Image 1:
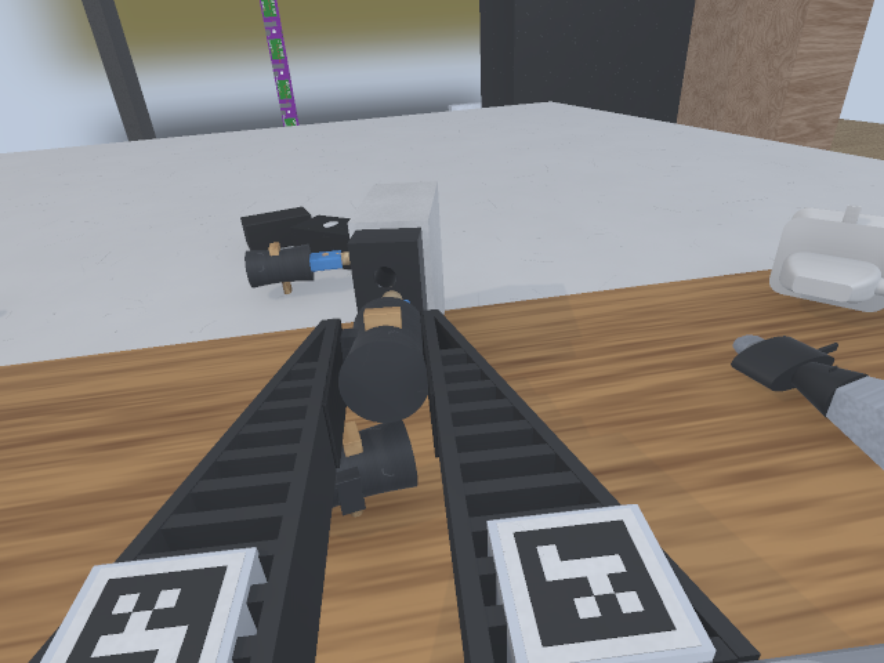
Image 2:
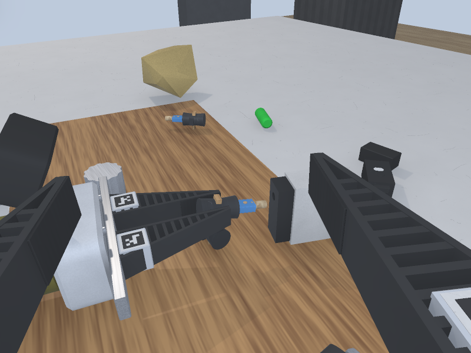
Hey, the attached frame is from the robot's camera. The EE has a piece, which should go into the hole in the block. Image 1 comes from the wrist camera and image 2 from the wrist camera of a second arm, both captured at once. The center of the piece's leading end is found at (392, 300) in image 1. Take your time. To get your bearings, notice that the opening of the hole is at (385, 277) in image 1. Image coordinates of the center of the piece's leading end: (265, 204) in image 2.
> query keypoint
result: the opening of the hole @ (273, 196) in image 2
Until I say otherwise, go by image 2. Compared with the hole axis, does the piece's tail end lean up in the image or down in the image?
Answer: up

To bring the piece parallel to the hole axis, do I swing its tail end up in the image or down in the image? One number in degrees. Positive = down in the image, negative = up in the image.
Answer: 2.4

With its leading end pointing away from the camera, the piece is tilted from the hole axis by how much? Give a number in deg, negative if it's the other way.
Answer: 10.5

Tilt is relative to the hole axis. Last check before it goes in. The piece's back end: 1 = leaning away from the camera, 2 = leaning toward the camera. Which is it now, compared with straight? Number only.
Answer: 2
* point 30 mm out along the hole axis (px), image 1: (365, 331)
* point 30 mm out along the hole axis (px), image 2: (232, 202)
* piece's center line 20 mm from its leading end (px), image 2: (239, 206)
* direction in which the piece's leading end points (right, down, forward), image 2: [0.93, -0.06, 0.36]
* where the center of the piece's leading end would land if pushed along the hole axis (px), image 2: (274, 202)
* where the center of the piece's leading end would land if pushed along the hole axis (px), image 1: (395, 289)

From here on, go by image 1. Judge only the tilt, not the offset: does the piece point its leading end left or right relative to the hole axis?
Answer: left

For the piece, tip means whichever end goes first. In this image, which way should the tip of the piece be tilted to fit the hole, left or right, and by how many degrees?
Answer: Right, 3.2 degrees
